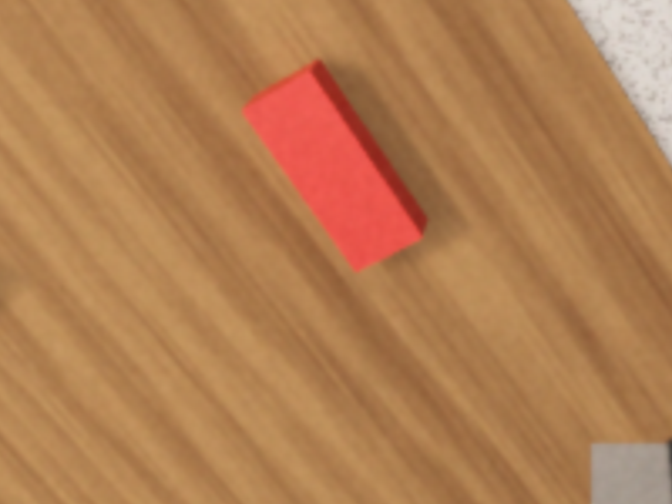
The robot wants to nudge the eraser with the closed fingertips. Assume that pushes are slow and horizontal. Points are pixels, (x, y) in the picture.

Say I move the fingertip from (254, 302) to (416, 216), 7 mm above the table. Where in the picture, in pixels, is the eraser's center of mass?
(337, 166)

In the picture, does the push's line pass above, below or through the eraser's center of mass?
Below it

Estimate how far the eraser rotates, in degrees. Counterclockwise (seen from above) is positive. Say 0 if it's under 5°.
50
